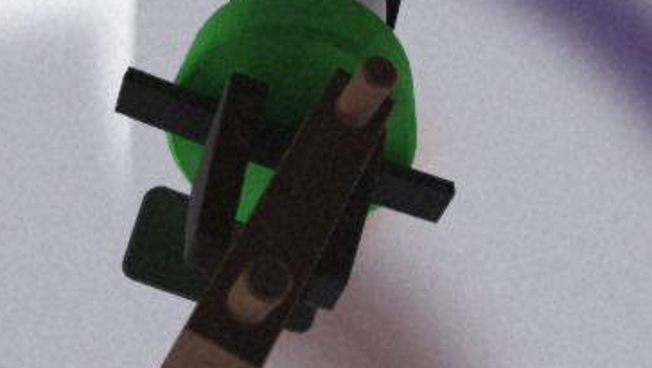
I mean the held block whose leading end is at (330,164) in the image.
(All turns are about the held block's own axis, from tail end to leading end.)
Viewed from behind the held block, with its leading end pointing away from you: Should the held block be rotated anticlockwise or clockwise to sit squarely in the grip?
clockwise

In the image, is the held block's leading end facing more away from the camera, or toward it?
toward

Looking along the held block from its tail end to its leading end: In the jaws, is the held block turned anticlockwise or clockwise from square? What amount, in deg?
anticlockwise, 13°
